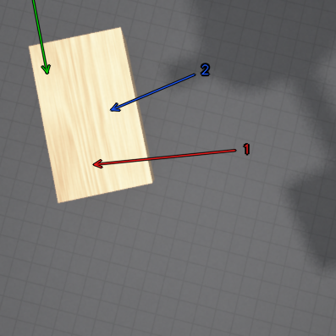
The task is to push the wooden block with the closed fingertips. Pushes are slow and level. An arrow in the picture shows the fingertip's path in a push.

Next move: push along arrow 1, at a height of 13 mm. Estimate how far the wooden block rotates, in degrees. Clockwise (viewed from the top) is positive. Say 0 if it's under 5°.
36
